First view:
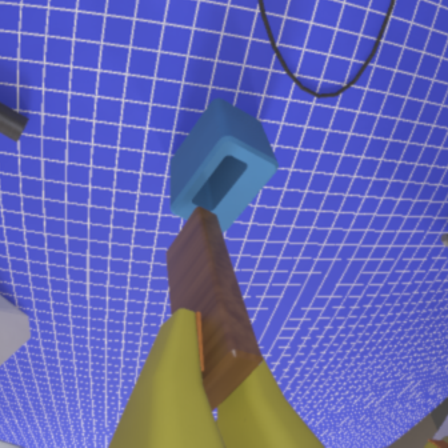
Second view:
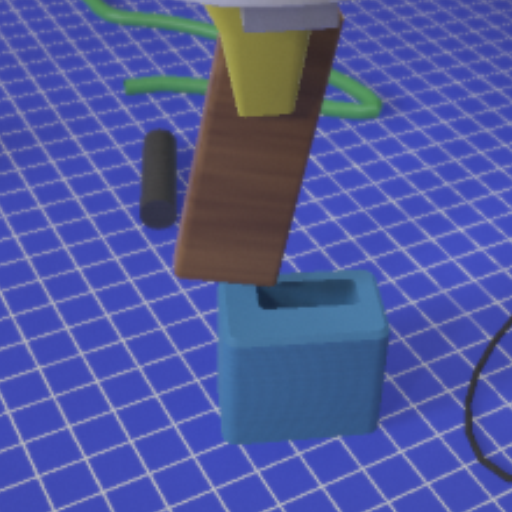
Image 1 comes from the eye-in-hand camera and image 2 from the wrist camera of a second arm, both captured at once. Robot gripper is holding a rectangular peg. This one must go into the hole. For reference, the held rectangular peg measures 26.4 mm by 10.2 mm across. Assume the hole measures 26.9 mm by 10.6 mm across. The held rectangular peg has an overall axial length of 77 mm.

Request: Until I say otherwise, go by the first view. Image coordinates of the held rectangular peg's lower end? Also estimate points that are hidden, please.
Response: (190, 234)
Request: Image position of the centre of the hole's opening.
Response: (219, 184)
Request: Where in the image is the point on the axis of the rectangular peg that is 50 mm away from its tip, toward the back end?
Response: (207, 319)
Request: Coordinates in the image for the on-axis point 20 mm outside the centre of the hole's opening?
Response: (225, 216)
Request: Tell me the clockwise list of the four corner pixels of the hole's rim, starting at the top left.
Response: (227, 153), (249, 165), (211, 212), (189, 202)
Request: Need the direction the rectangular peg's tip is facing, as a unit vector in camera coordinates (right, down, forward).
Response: [-0.17, -0.30, 0.94]
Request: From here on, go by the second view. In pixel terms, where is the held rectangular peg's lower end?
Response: (224, 274)
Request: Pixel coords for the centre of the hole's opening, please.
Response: (307, 293)
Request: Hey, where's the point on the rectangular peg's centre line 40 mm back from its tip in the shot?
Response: (254, 139)
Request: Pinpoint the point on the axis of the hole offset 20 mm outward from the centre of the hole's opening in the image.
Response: (311, 233)
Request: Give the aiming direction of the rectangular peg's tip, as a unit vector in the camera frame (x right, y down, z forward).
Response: [-0.25, 0.85, 0.46]
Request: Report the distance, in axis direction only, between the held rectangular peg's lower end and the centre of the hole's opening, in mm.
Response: 8 mm
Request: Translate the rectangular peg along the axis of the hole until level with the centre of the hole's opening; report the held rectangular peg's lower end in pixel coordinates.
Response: (224, 298)
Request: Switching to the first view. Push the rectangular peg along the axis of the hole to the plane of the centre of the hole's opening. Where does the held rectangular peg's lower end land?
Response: (189, 221)
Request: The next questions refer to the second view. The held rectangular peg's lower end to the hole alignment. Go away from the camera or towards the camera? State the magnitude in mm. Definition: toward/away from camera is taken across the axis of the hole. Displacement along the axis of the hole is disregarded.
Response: Away, 3 mm
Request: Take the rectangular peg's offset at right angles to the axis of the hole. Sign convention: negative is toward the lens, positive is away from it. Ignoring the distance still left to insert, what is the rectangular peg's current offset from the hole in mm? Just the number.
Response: -3
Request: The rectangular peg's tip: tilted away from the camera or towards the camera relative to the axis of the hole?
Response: Towards
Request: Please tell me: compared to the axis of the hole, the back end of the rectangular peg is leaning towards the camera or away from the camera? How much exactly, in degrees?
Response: Away, 5 degrees
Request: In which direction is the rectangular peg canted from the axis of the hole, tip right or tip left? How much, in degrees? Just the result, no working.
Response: Left, 10 degrees
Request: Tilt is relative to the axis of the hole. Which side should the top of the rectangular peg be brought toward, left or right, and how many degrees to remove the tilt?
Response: Left, 10°
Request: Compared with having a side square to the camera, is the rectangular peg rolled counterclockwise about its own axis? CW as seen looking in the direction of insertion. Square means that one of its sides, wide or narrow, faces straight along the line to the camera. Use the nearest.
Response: Yes
